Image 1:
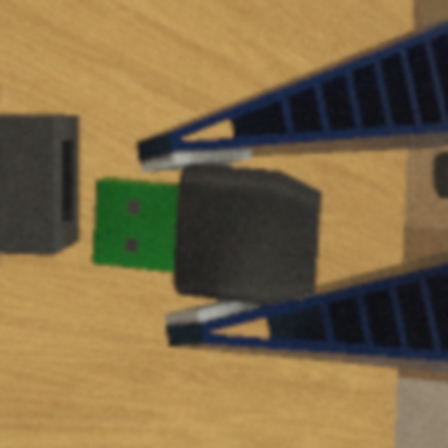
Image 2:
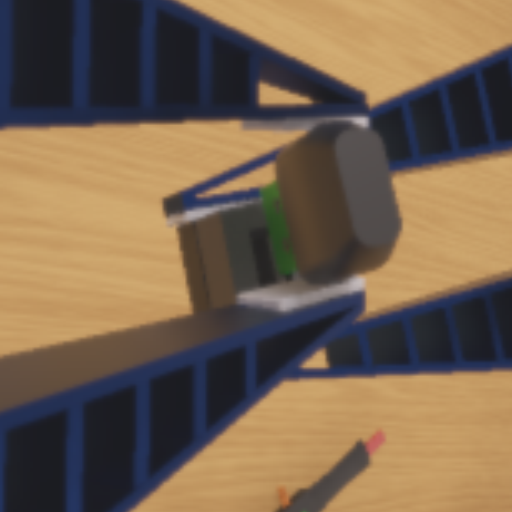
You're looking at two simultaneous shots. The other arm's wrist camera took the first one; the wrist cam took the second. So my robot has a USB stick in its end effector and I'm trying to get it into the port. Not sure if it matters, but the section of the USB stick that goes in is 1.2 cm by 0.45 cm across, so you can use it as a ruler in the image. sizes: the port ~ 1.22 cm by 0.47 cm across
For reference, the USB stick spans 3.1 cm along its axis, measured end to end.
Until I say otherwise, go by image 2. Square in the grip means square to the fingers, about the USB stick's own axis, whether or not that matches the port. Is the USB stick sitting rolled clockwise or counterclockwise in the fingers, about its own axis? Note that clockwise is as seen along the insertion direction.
counterclockwise
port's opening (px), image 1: [66, 182]
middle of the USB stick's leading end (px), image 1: [97, 219]
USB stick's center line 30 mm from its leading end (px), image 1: [311, 241]
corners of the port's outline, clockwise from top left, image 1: [61, 140], [72, 138], [72, 222], [61, 227]
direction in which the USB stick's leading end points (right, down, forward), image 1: [-0.97, -0.06, 0.22]
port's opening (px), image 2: [273, 269]
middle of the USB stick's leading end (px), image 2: [284, 228]
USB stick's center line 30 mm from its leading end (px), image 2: [365, 187]
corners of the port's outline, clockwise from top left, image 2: [248, 229], [281, 222], [299, 309], [265, 318]
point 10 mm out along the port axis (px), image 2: [297, 264]
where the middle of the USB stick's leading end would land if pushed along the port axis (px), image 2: [273, 232]
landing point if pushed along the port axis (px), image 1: [64, 218]
